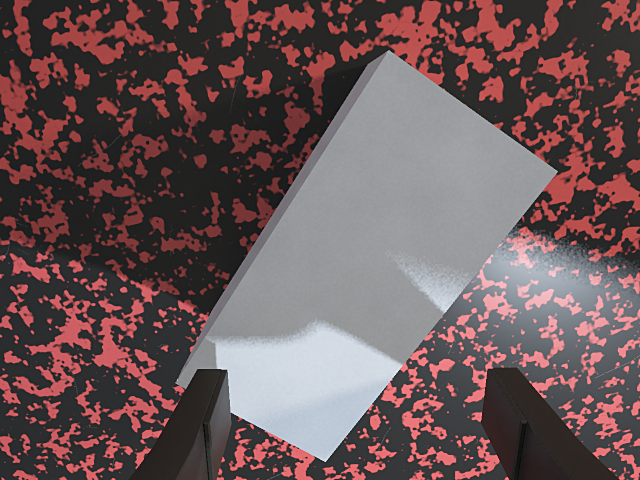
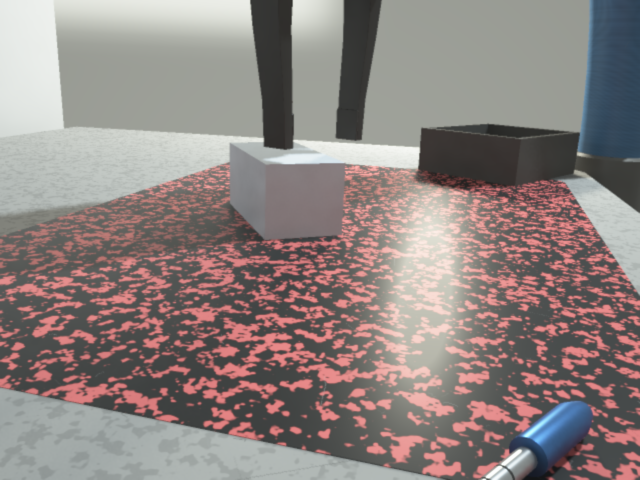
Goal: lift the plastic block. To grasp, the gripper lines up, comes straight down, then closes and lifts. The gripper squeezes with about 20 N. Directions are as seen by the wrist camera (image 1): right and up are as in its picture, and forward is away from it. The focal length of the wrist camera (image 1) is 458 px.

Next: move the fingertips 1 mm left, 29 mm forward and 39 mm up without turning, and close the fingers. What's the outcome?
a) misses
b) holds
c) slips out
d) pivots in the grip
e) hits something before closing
e

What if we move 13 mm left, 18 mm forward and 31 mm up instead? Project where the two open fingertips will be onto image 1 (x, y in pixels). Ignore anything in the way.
(199, 278) and (420, 277)

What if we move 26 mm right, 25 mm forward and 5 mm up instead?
(324, 355) and (536, 354)

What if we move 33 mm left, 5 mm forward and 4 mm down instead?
(117, 407) and (362, 406)

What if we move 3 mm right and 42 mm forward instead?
(261, 357) and (451, 356)

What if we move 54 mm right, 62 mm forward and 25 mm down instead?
(393, 405) and (563, 404)
